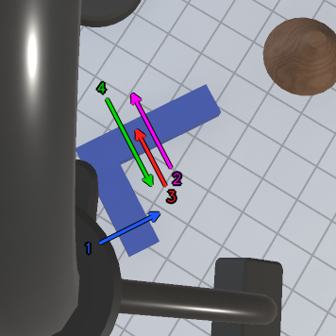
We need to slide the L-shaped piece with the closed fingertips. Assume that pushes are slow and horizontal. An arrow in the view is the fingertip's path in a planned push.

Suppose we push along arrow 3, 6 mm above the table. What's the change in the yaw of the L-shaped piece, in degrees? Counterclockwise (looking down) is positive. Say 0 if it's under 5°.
14
